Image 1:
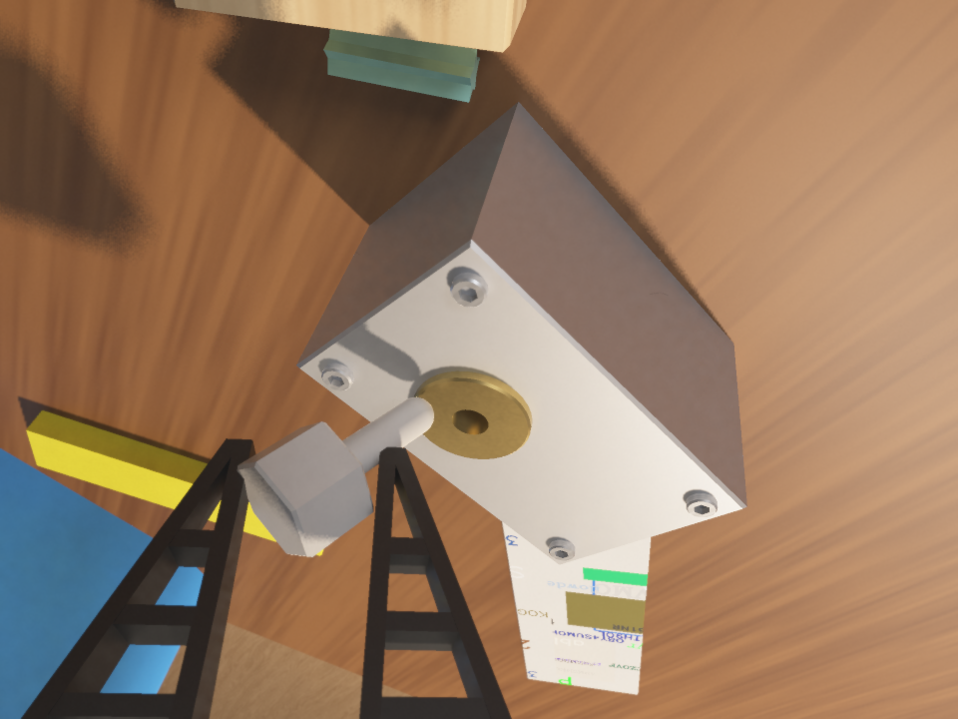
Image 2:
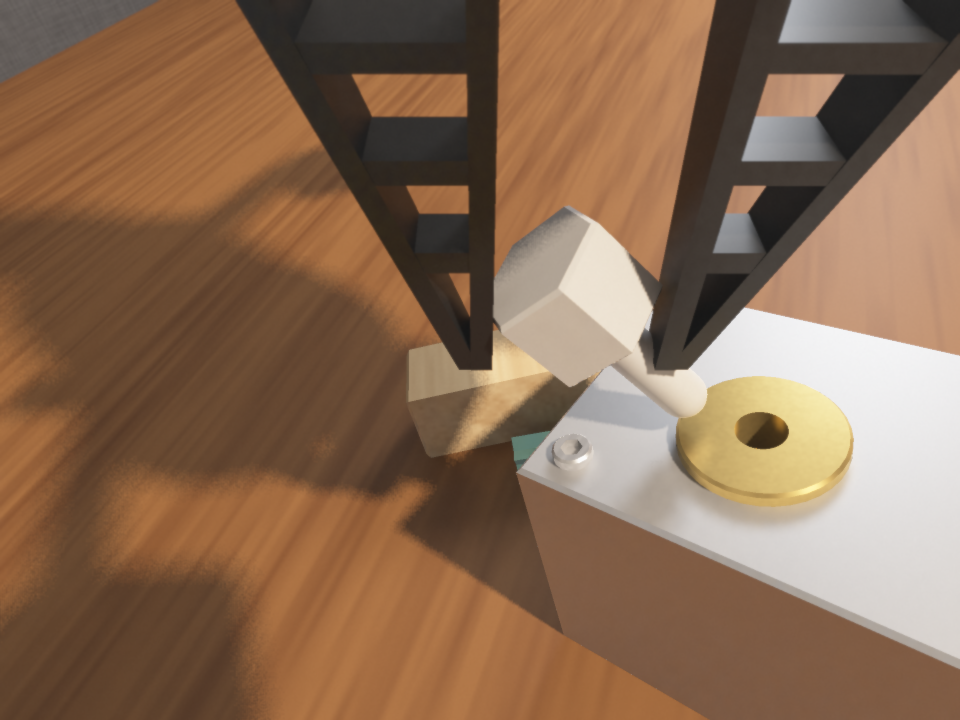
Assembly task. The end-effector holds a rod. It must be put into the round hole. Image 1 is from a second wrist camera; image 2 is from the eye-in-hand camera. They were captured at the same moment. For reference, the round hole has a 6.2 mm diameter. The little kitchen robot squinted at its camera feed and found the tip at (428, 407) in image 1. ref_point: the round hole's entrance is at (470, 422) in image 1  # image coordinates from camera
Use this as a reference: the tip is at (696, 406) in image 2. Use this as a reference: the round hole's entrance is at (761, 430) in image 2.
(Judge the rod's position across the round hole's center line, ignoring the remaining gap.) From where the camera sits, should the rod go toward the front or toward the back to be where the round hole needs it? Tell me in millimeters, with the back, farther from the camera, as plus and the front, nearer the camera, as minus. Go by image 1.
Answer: +3 mm

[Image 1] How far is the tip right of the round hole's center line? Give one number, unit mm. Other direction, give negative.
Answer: -7

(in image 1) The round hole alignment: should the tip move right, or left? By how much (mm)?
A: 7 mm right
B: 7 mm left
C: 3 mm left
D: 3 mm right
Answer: A
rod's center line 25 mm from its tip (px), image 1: (299, 493)
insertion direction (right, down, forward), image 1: [0.19, -0.69, 0.70]
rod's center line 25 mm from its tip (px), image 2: (562, 290)
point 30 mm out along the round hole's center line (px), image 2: (767, 214)
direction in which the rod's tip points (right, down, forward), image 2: [0.72, 0.54, 0.44]
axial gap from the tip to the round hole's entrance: 2 mm
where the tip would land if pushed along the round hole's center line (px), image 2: (696, 417)
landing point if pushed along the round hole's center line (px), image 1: (431, 398)
